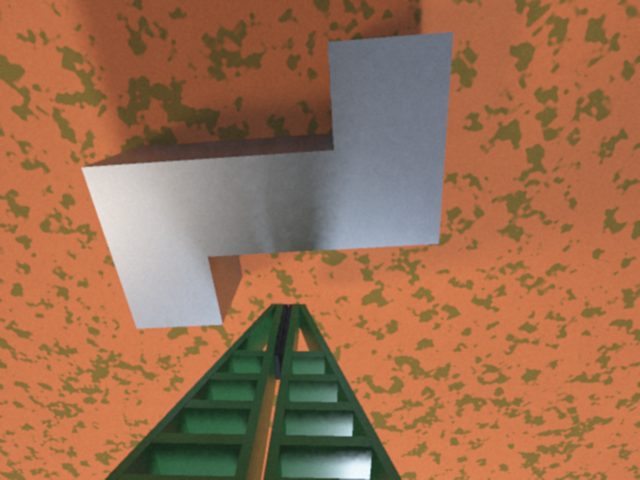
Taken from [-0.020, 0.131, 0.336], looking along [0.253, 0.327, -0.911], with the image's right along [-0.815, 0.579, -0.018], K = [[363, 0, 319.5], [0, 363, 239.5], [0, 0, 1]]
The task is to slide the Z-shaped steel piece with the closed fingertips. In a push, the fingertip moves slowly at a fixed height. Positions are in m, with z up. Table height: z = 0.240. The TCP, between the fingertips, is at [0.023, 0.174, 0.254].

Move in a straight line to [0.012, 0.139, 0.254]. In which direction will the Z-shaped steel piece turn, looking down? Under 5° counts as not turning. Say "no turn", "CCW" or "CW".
CW

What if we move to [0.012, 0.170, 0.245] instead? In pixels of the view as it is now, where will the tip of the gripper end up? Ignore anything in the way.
[312, 268]
